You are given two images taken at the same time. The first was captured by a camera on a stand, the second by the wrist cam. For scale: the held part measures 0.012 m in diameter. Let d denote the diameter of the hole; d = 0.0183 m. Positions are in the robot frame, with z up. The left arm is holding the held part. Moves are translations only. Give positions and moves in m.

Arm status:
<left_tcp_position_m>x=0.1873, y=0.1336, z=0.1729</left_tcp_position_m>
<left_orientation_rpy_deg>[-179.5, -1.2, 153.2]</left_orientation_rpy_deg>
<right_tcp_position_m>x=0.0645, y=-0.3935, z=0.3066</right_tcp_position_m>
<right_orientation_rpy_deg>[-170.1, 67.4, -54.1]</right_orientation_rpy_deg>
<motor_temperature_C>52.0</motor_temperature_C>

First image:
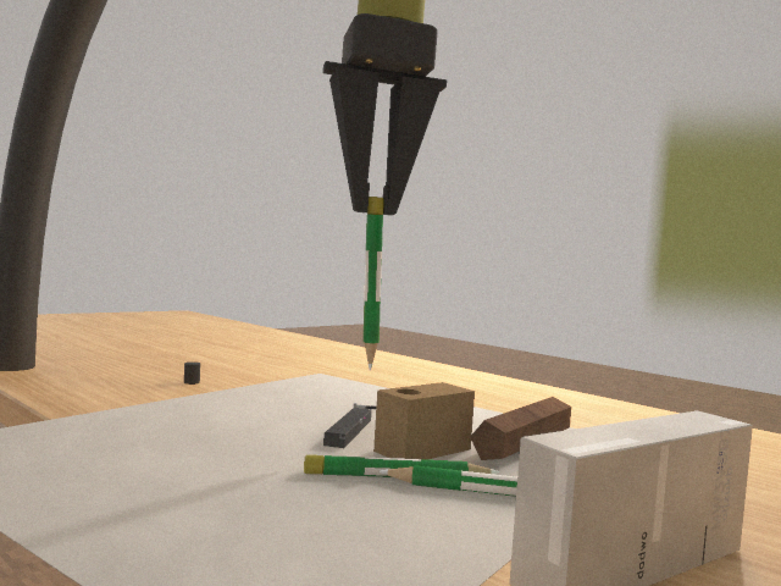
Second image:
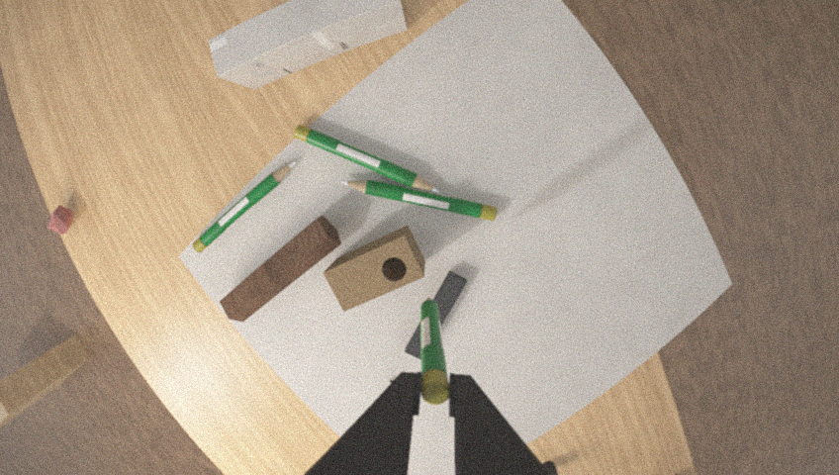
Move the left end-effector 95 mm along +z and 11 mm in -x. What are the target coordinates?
x=0.1763, y=0.1336, z=0.2679
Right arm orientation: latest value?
[-170.1, 67.4, -54.1]
